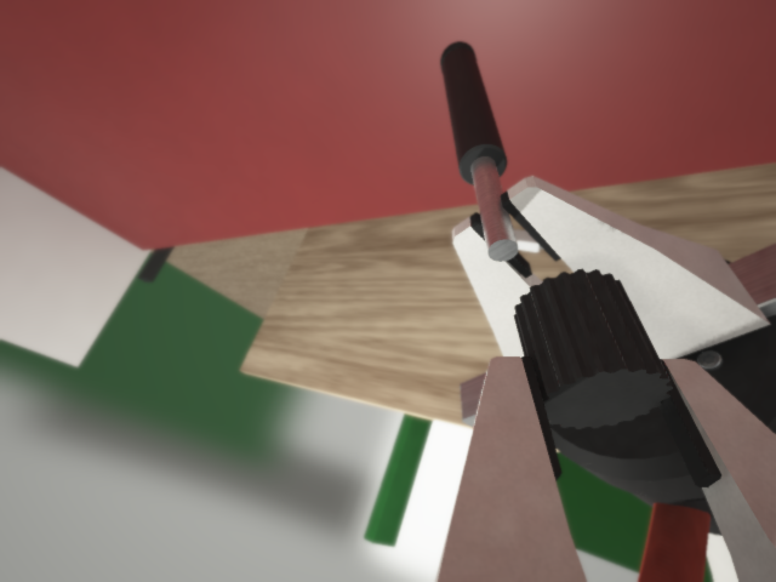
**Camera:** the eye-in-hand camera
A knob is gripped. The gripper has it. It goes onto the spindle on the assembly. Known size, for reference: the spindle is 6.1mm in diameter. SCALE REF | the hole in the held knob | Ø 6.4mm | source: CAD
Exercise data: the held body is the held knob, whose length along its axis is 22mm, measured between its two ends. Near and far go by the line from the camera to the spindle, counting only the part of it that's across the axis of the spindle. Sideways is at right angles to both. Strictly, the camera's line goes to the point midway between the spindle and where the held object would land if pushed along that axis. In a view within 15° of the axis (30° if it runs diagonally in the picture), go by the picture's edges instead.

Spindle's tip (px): (503,250)
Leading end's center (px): (567,305)
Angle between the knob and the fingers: 3°
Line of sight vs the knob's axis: 54°
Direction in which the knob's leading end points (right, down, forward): [-0.01, -0.75, 0.66]
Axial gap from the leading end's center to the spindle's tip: 6.4 mm
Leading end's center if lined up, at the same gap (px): (508,273)
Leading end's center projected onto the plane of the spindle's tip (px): (559,283)
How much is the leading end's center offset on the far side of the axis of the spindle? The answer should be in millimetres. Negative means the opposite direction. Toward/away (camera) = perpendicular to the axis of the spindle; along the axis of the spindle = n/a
14.3
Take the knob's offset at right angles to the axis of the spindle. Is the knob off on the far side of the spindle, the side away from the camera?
Yes
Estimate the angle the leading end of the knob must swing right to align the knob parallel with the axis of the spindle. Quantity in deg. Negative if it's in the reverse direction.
1
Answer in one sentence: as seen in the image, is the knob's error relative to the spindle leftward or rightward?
Its error is rightward.
